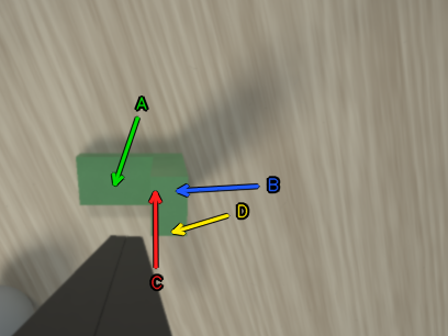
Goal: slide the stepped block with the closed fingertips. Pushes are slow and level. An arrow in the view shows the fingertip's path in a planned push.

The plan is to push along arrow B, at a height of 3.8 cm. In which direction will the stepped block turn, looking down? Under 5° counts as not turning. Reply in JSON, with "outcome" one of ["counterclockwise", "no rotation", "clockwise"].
{"outcome": "no rotation"}
